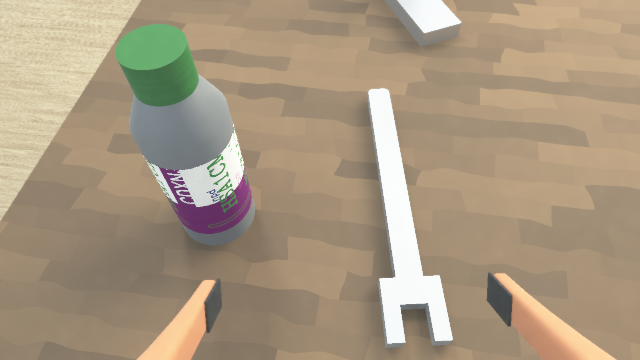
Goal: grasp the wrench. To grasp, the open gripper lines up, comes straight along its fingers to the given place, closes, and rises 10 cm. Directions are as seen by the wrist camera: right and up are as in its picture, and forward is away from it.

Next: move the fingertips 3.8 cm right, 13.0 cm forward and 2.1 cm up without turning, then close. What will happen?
It's held firmly, and lifts cleanly.

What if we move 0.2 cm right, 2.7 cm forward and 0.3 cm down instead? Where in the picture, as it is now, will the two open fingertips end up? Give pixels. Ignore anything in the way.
(241, 281) and (465, 276)

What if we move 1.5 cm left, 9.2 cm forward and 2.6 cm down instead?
(232, 296) and (393, 292)

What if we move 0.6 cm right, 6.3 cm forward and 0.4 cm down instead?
(263, 266) and (448, 262)

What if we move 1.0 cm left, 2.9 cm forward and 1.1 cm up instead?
(211, 244) and (431, 239)

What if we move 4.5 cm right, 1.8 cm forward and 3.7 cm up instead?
(357, 177) and (593, 171)

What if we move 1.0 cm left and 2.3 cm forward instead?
(208, 275) and (437, 270)

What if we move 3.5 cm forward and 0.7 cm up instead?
(240, 252) and (453, 247)
